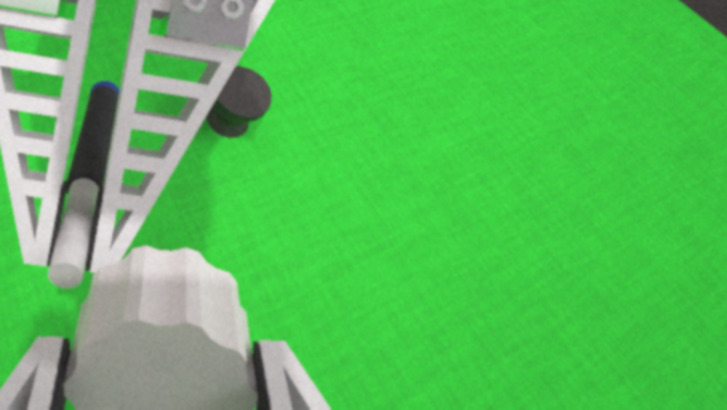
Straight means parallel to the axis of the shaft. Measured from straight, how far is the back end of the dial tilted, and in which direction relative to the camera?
6°, toward the camera
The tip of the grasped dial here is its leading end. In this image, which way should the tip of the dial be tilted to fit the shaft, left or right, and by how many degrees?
Left, 2 degrees
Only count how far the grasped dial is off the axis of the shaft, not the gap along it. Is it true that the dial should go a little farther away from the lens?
No
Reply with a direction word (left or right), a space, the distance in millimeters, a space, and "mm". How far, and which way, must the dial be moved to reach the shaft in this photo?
left 20.1 mm
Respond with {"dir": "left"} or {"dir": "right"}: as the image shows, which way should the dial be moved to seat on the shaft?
{"dir": "left"}
